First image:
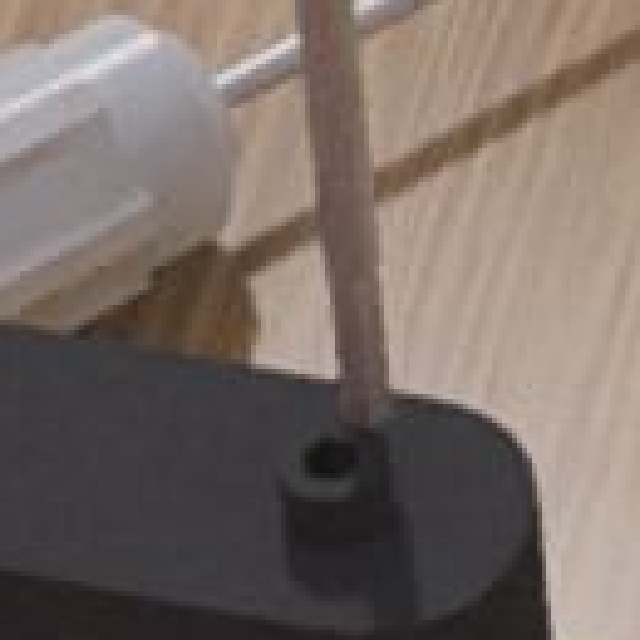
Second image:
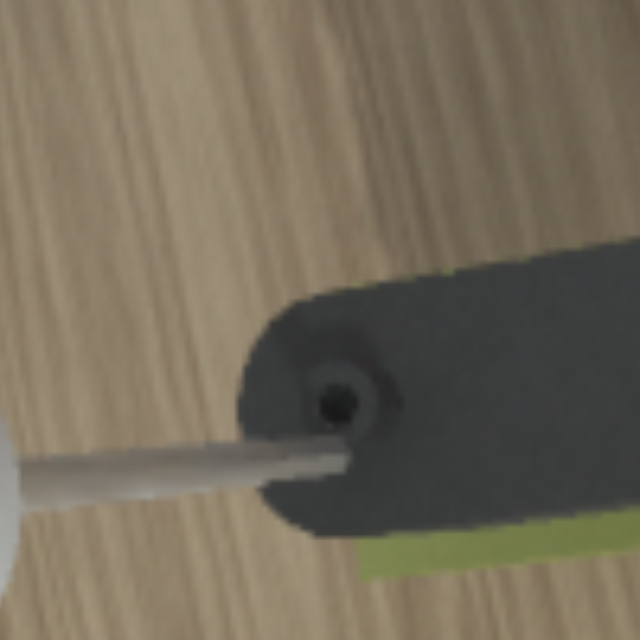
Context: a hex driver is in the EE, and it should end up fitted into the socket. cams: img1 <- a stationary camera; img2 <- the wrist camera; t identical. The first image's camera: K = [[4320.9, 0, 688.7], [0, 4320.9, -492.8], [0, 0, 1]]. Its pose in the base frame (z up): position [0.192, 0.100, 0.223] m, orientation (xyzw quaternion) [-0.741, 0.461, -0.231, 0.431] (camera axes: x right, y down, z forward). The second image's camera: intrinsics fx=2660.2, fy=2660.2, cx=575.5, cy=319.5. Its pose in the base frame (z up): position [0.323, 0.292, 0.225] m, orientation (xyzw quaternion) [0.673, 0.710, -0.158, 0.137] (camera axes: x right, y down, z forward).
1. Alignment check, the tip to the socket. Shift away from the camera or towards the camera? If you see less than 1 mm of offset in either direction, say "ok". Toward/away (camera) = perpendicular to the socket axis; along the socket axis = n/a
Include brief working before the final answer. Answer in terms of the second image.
The second image: tip at (333, 454), socket at (337, 403)
The first image: tip at (367, 412), socket at (332, 458)
Let g be the gap along the axis, d the offset away from the second image's camera, and s the offset downward in the second image
s ≈ 3.5 mm
In the second image it looks 0.2 mm out along the axis: 0.49 g + 0.87 d - 0.02 s = 0.2
In the first image it looks 2.0 mm out along the axis: 0.73 g - 0.38 d + 0.57 s = 2.0
Solving: g = 0.1 mm, d = 0.2 mm
=> ok

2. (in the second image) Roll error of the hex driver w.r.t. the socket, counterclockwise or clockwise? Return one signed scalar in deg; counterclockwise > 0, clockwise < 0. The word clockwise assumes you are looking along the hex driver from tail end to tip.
-3

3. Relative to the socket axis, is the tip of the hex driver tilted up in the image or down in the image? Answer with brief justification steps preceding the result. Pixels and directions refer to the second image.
Tip at (333, 454)
30 mm back along its center line: (83, 479)
If it were straight, that would be at (80, 457)
The difference has a component of 21.9 px down in the image
At about 17.17 px/mm, that's 21.9 / 17.17 = 1.3 mm
Its tail end leans asin(1.3 / 30) = 2° that way, so its tip points up in the image
=> up
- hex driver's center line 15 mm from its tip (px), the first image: (344, 186)
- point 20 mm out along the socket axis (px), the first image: (292, 162)
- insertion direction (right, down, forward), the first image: [0.06, 0.85, 0.52]
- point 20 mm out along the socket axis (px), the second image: (179, 400)
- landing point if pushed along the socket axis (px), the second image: (334, 454)
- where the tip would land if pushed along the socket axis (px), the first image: (367, 415)
